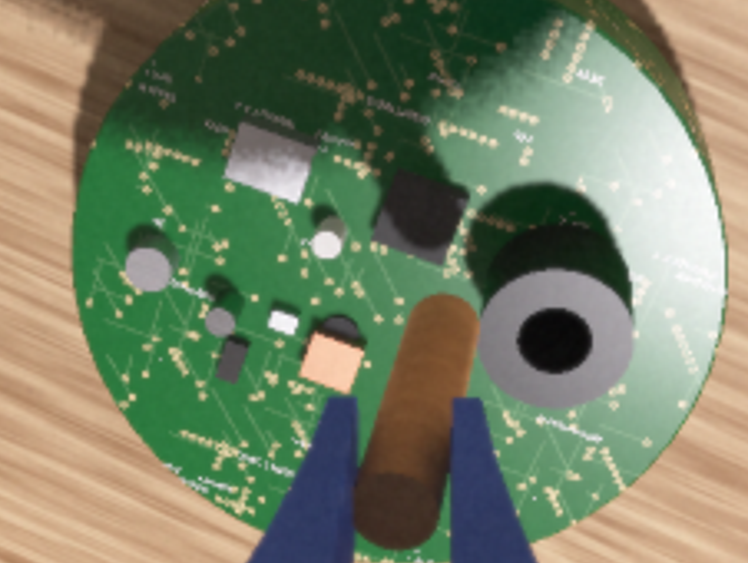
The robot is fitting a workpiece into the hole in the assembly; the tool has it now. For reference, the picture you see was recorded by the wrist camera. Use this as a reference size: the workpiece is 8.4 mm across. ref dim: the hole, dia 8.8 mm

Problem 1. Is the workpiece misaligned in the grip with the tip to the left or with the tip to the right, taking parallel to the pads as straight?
Right
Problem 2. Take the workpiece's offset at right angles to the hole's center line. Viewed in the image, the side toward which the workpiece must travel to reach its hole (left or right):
Right
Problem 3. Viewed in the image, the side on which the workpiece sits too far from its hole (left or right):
Left
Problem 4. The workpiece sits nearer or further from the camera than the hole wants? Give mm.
Nearer, 3 mm.
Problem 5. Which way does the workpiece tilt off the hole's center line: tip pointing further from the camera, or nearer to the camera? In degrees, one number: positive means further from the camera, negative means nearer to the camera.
+1
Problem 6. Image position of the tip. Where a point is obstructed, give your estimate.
(443, 326)
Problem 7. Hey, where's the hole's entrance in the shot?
(554, 341)
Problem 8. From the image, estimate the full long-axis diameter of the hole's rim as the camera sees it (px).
76 px
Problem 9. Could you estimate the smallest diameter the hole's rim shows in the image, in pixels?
66 px
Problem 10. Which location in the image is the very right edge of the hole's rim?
(592, 345)
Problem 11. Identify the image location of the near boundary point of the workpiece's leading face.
(447, 293)
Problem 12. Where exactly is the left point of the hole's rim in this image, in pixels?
(517, 336)
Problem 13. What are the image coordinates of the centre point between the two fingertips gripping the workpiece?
(404, 448)
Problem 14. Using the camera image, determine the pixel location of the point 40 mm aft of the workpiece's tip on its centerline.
(396, 500)
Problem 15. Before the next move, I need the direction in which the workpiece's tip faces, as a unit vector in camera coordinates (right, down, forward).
[0.26, -0.45, 0.85]
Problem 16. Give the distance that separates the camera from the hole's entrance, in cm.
17.5 cm
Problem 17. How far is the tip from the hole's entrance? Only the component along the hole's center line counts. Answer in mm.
6 mm
